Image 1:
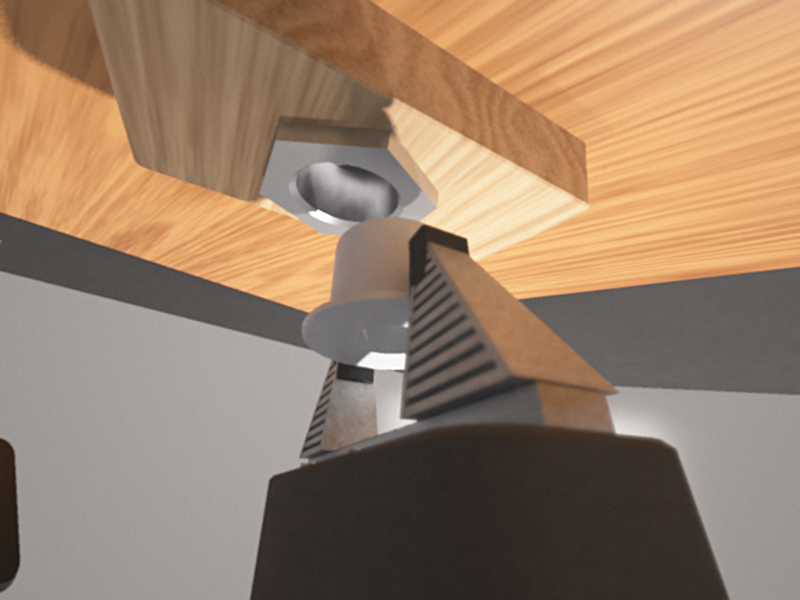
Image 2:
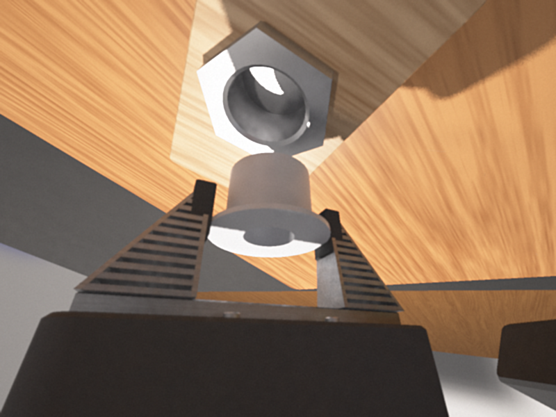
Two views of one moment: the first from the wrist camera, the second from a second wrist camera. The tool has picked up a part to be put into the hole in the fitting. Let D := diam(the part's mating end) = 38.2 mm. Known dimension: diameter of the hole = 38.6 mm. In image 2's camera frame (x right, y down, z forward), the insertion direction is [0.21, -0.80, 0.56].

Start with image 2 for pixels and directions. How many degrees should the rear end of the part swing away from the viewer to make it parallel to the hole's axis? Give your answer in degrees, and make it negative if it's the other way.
-2

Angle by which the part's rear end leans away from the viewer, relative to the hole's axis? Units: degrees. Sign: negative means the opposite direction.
2

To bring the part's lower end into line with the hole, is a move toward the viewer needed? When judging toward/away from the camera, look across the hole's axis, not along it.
yes

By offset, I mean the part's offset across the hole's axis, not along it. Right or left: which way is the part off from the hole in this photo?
It's off to the right.

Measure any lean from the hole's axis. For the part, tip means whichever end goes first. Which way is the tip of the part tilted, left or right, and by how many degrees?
Left, 13 degrees
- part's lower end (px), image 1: [392, 256]
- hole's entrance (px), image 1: [347, 200]
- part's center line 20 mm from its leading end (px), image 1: [392, 308]
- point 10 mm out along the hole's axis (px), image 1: [343, 224]
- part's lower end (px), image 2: [269, 178]
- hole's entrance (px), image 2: [264, 111]
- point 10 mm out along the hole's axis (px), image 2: [259, 124]
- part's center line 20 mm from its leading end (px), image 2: [269, 215]
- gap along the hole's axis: 24.0 mm
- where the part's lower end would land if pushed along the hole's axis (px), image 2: [280, 146]
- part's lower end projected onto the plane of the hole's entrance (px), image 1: [400, 194]
